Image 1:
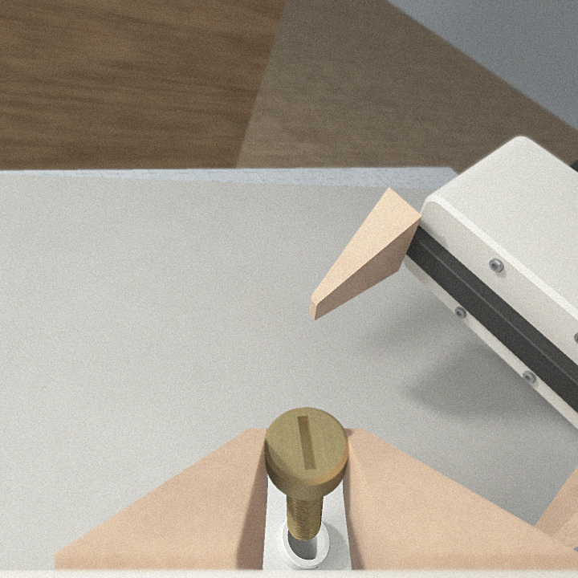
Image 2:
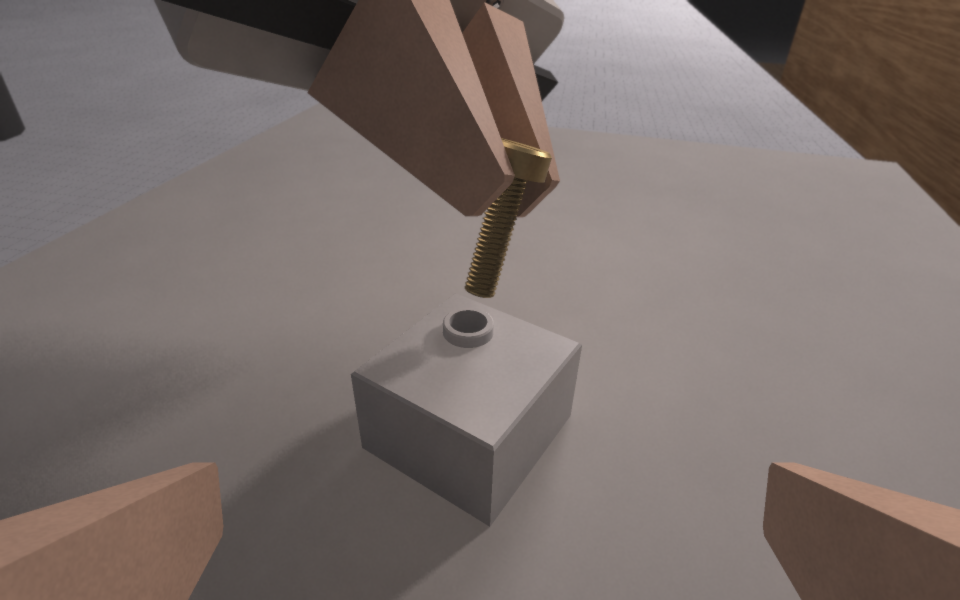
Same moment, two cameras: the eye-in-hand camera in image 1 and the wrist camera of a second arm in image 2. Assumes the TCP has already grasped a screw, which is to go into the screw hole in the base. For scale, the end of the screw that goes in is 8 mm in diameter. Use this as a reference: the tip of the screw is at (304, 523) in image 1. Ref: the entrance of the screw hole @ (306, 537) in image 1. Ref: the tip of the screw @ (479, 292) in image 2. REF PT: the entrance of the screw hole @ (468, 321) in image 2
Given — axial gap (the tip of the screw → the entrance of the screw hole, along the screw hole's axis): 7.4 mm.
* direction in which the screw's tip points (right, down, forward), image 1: [0.00, 0.74, 0.68]
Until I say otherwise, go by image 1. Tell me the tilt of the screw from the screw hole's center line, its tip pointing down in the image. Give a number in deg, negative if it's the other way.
1
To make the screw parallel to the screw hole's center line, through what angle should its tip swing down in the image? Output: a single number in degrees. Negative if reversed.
-1
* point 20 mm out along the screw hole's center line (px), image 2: (469, 252)
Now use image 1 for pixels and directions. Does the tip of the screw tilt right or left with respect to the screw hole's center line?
right
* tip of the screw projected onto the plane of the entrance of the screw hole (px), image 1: (293, 534)
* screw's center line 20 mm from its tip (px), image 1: (305, 483)
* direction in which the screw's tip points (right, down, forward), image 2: [-0.26, 0.91, 0.33]
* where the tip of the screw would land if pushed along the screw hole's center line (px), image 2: (478, 316)
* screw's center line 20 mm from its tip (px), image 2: (501, 214)
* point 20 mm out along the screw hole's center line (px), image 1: (339, 505)
